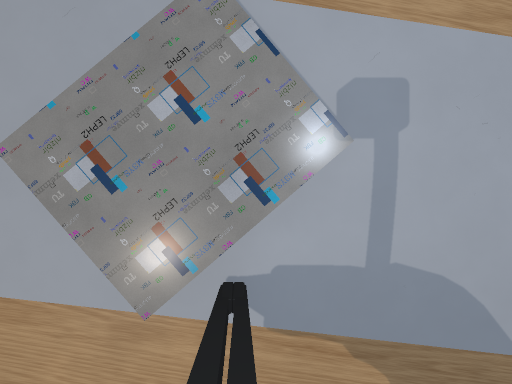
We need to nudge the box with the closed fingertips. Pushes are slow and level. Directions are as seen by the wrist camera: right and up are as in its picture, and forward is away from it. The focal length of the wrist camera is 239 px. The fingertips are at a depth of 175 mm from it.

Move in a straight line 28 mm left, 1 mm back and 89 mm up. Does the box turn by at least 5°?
No.

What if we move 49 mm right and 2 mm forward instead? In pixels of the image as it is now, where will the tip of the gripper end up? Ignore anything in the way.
(300, 287)

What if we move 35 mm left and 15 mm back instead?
(178, 297)
